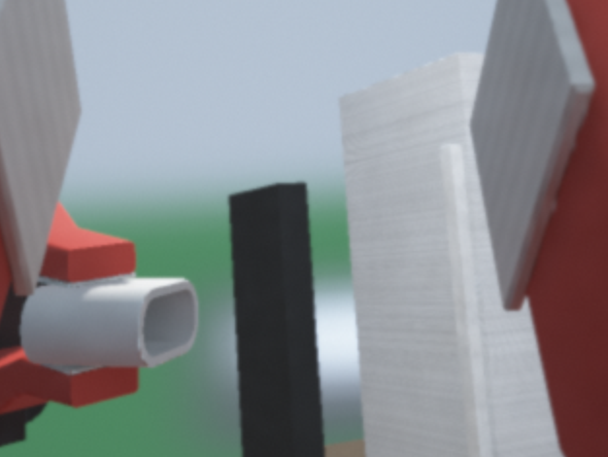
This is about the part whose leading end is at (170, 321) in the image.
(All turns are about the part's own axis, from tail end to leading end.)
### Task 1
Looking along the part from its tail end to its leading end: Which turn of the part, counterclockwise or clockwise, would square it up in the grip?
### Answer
clockwise

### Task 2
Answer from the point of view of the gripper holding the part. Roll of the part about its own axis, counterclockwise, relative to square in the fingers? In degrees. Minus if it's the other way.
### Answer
4.3
